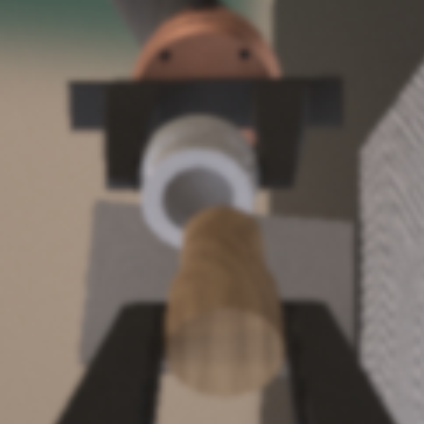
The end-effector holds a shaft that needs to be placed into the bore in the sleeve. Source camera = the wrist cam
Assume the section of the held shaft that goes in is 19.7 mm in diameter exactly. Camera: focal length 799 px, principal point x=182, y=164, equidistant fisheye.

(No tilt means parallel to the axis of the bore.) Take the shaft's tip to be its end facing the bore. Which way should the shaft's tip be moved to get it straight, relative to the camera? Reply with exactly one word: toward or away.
away
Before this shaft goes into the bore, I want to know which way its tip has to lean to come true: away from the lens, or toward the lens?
Away from the lens
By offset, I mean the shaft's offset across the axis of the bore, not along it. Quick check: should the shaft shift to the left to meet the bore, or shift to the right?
It should shift to the left.
